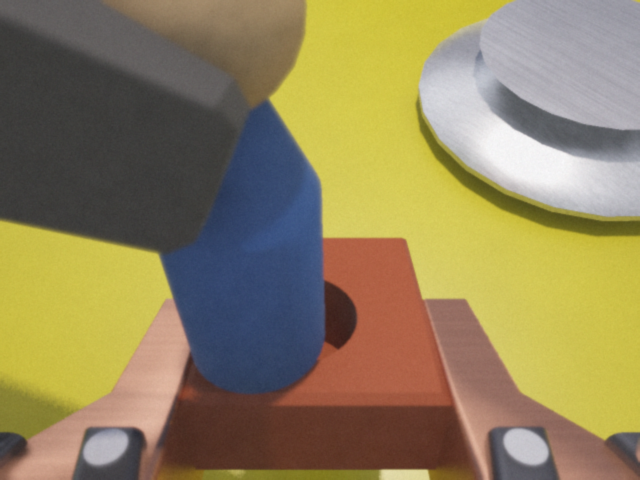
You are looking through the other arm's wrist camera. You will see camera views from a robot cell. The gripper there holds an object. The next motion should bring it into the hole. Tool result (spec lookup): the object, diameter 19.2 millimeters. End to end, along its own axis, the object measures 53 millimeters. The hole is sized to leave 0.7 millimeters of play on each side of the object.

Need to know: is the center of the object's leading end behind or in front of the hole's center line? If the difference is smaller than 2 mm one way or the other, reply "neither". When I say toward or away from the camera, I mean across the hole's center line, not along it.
in front

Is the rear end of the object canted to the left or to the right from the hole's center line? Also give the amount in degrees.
2 degrees left

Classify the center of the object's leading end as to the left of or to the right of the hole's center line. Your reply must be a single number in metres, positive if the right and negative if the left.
-0.005

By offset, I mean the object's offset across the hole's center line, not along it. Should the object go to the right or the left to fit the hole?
It should go to the right.

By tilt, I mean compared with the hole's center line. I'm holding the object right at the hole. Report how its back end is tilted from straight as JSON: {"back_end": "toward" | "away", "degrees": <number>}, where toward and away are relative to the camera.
{"back_end": "toward", "degrees": 8}

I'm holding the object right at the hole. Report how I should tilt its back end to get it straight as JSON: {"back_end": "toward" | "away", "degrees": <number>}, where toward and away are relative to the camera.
{"back_end": "away", "degrees": 8}

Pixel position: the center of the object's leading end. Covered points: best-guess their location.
(258, 336)

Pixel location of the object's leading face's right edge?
(320, 330)

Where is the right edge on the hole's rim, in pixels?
(356, 310)

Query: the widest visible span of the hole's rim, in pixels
132

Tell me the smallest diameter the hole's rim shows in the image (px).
89

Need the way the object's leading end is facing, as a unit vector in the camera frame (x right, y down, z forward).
[0.02, 0.73, 0.68]

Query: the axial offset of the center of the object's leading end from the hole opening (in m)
0.001

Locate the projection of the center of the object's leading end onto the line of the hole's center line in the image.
(291, 308)

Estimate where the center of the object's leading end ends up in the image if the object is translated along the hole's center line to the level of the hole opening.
(259, 343)

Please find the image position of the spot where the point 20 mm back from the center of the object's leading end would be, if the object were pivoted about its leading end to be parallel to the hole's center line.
(247, 217)

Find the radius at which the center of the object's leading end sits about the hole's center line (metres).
0.008
